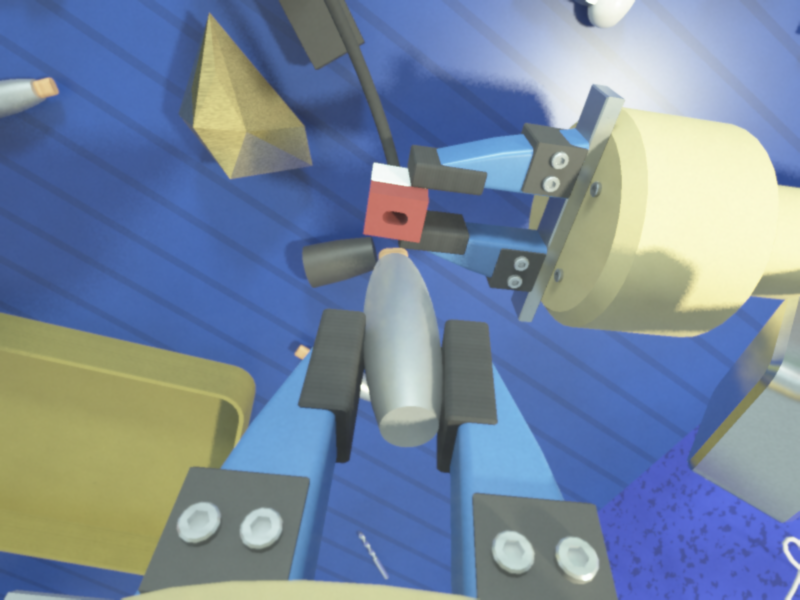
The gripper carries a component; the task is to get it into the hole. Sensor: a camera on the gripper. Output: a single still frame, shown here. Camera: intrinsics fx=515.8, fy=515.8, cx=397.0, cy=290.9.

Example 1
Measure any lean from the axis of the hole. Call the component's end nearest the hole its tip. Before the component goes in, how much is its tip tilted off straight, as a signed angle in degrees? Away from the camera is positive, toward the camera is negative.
+5°

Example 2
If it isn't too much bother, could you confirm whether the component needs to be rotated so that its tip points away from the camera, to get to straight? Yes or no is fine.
No

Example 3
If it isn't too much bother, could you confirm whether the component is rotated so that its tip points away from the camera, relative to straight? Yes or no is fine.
Yes

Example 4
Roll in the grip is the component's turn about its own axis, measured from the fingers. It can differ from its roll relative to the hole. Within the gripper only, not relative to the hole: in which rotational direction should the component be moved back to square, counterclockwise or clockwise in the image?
Clockwise

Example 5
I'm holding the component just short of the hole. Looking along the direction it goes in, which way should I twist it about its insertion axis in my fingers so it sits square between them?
Clockwise

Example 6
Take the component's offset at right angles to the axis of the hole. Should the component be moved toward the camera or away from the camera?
away from the camera

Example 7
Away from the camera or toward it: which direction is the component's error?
Toward the camera.

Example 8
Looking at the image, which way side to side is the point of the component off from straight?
Left

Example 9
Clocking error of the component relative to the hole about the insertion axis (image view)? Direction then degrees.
CCW 12 deg

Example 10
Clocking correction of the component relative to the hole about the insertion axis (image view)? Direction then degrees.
CW 12 deg
